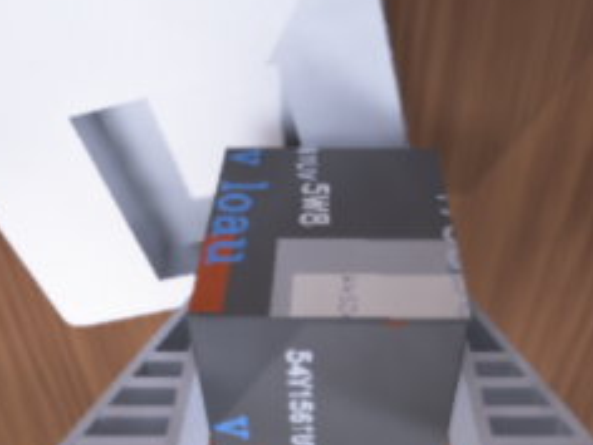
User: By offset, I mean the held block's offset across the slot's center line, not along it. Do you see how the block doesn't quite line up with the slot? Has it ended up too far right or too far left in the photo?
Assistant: It's ended up too far right.
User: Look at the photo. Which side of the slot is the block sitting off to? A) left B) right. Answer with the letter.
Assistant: B
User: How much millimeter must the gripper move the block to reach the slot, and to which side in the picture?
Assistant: 25 mm to the left
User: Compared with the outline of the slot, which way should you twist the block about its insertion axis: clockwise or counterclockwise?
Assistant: Twist it counterclockwise.
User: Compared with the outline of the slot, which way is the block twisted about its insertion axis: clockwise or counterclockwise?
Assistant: It's twisted clockwise.
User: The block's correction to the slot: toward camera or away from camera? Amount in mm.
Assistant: Toward camera, 6 mm.
